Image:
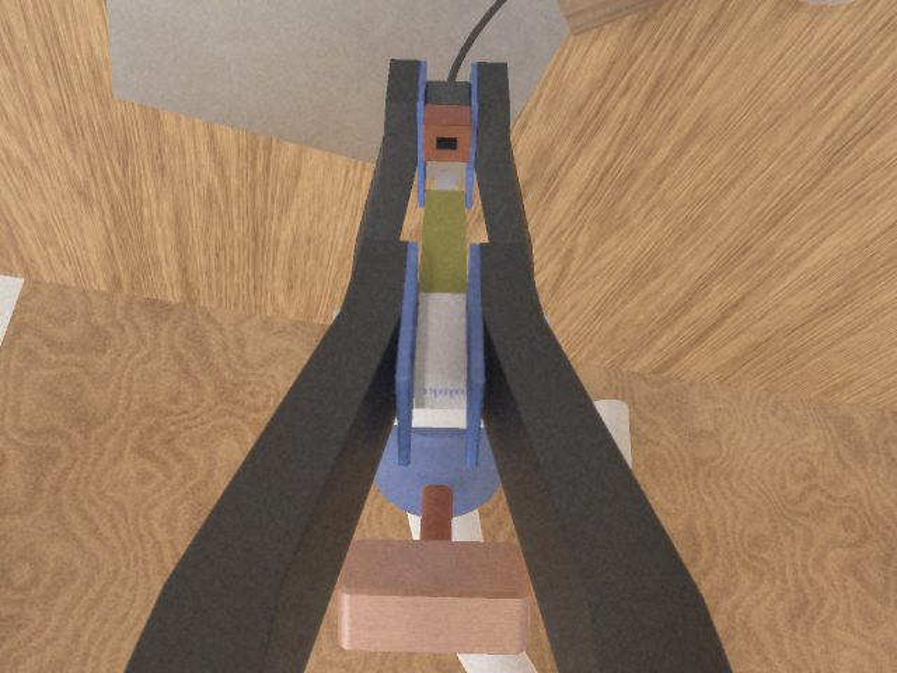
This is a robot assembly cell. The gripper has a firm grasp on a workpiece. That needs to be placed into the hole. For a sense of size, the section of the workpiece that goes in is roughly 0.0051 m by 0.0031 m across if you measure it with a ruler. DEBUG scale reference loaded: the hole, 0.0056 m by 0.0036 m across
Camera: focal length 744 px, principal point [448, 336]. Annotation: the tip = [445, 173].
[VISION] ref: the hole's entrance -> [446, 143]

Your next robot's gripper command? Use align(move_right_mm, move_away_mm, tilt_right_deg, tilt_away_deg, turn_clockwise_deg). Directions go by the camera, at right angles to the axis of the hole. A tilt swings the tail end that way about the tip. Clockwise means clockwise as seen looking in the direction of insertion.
align(0.0, 0.0, 0, 0, 0)
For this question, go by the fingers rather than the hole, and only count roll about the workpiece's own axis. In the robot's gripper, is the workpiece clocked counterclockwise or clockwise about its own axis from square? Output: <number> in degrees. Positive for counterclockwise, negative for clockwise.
0.0
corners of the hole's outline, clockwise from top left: [436, 137], [457, 138], [456, 150], [436, 149]
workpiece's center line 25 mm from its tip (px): [444, 225]
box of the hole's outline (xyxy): [436, 137, 457, 150]
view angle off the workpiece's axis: 28.4°
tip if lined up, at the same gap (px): [445, 173]
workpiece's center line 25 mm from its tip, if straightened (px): [444, 225]
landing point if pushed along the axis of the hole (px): [446, 143]
